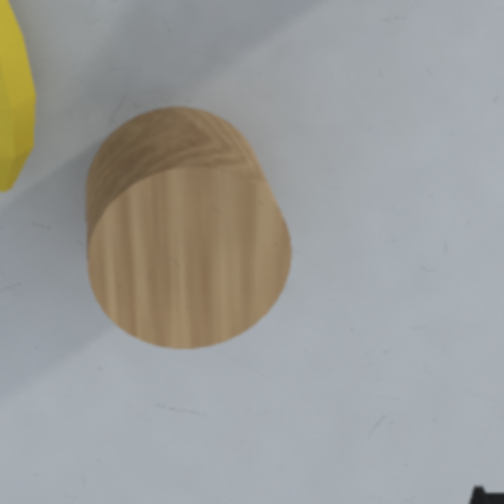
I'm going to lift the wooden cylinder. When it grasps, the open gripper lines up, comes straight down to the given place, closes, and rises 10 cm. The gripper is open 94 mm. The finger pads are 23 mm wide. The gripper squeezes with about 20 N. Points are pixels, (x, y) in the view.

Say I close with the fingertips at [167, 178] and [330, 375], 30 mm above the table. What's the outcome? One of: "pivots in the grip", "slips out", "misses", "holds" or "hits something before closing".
hits something before closing
